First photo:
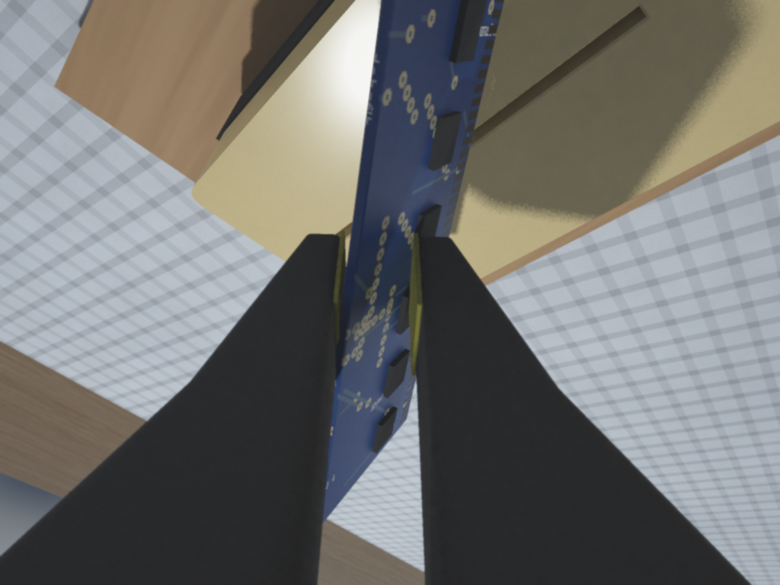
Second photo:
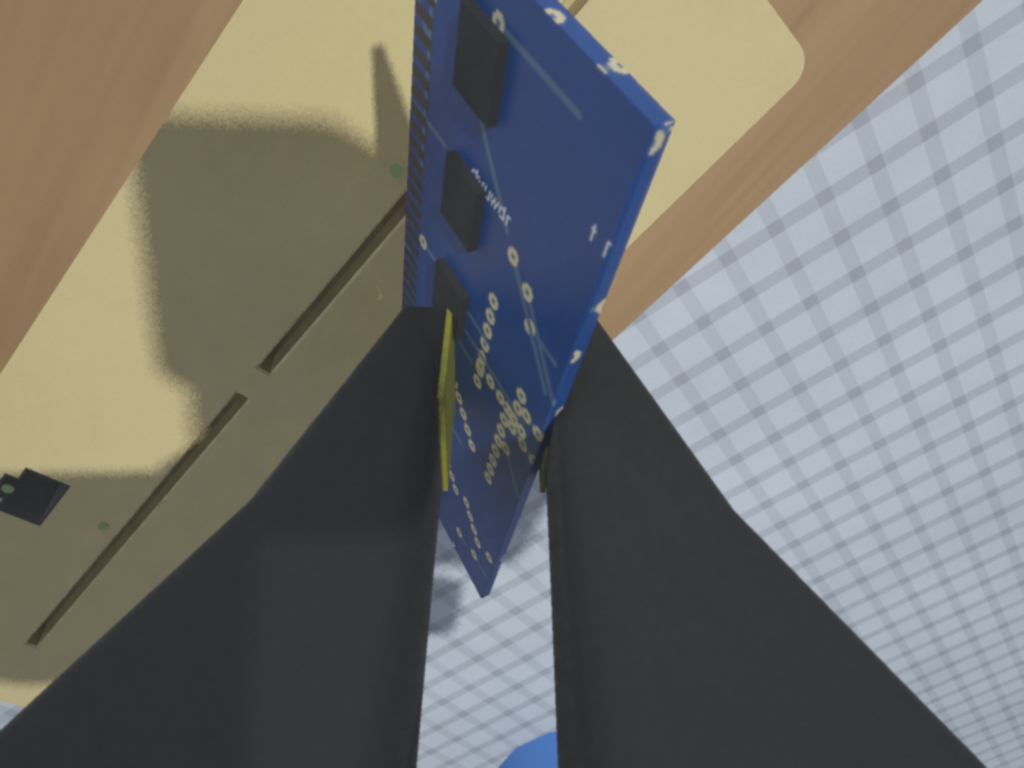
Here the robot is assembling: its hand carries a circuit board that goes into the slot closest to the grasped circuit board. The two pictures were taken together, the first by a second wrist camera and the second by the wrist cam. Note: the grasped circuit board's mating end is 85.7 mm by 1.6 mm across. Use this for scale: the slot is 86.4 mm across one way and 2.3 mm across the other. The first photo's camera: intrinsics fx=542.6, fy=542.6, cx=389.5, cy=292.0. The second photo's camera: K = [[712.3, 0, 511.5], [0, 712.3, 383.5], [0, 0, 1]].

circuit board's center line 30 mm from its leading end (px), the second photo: (524, 450)

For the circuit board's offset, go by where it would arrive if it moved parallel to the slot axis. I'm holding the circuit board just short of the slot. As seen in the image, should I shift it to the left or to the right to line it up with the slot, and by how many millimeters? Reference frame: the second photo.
To the right, 2.1 mm

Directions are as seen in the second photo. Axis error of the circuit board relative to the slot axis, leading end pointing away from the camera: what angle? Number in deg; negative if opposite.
-22.2

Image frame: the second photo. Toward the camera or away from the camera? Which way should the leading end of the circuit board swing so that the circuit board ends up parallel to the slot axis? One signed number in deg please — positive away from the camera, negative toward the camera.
+22.2
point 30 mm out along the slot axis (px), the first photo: (429, 267)

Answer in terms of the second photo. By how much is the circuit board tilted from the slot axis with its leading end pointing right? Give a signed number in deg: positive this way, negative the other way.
-22.1

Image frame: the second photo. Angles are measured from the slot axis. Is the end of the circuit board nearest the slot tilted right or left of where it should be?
left
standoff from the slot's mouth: 24.1 mm
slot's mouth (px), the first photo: (442, 161)
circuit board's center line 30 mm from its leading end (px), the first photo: (353, 311)
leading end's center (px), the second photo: (408, 261)
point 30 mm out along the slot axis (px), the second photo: (426, 278)

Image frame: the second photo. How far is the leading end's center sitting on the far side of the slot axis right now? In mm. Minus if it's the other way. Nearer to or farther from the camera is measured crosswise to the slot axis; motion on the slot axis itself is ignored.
+0.6
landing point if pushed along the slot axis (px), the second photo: (405, 192)
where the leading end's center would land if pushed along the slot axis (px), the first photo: (452, 160)
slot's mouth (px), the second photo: (419, 188)

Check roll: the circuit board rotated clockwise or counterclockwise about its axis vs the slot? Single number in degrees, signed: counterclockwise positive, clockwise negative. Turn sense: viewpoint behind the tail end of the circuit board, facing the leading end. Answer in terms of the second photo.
+40.8

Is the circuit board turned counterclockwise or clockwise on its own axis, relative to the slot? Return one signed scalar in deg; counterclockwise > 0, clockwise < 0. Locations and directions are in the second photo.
+40.8
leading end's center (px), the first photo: (443, 242)
